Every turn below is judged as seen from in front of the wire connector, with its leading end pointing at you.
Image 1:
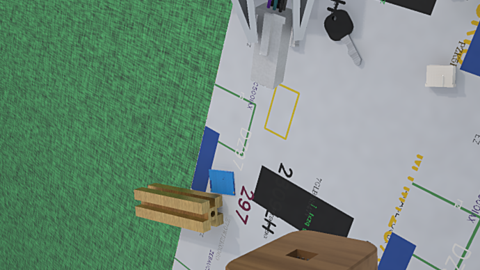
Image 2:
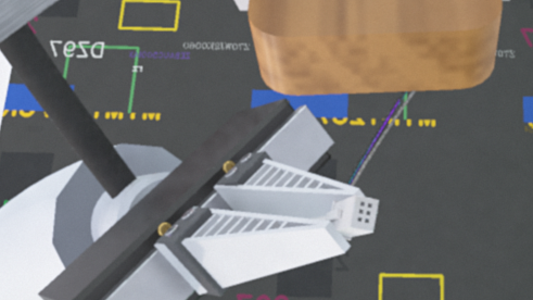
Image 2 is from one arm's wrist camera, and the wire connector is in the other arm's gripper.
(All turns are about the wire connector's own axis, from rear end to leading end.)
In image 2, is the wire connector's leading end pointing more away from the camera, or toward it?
Toward
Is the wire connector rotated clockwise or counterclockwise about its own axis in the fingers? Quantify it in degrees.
Counterclockwise, 32 degrees
